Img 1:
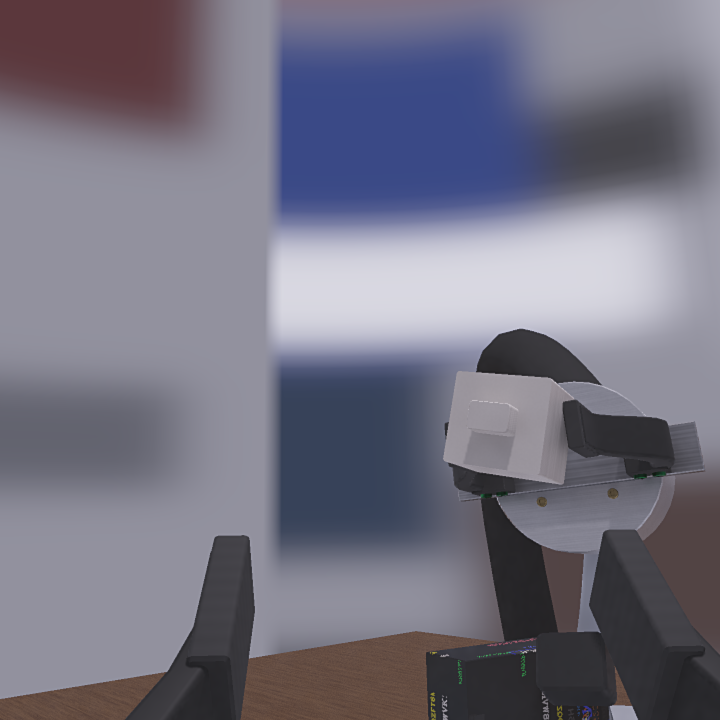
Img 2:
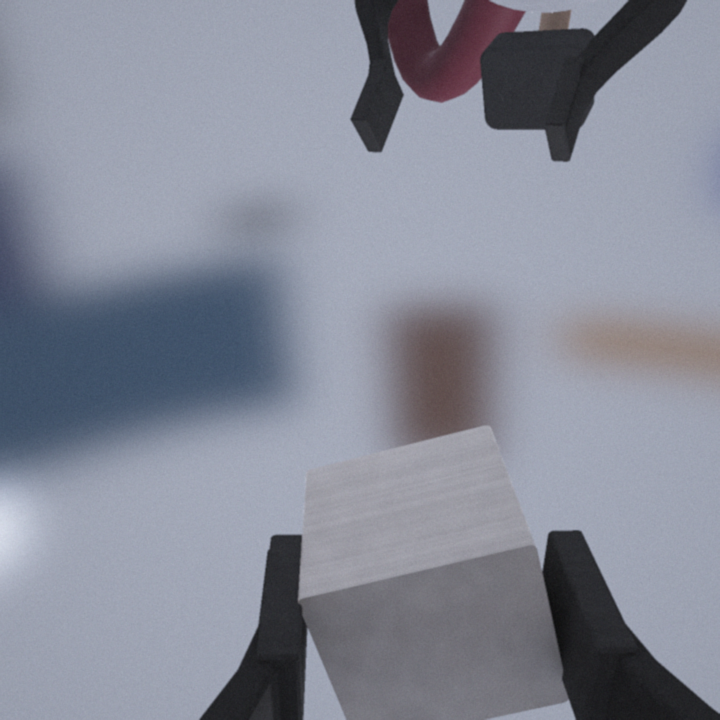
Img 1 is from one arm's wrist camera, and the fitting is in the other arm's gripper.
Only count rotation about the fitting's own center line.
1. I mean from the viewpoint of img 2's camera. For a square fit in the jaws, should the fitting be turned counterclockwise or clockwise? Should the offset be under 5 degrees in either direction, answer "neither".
Clockwise

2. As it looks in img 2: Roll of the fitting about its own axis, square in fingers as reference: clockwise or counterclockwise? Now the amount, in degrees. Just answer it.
16 degrees counterclockwise
